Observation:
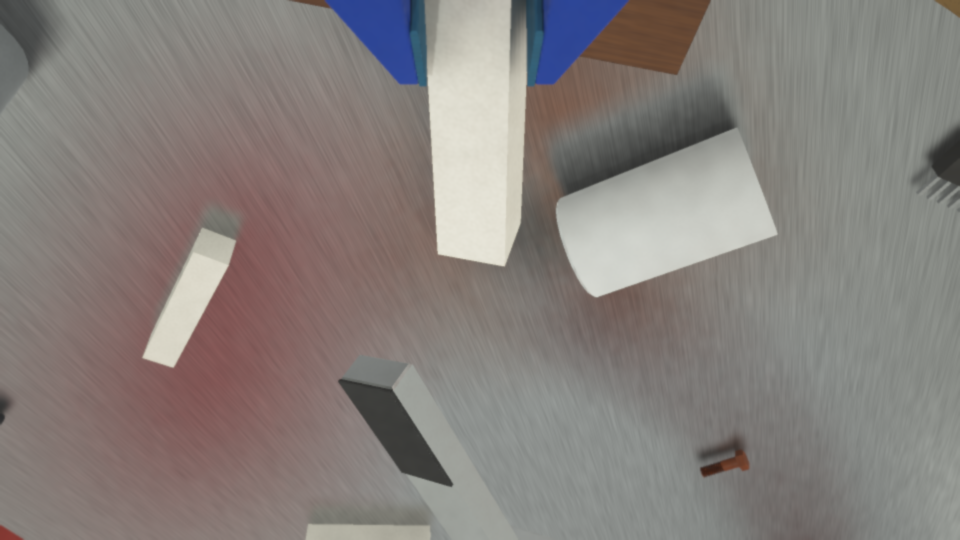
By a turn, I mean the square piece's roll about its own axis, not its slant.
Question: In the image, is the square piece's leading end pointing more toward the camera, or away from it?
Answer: away

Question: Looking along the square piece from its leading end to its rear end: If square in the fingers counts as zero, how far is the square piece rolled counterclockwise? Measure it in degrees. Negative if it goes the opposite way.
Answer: +16
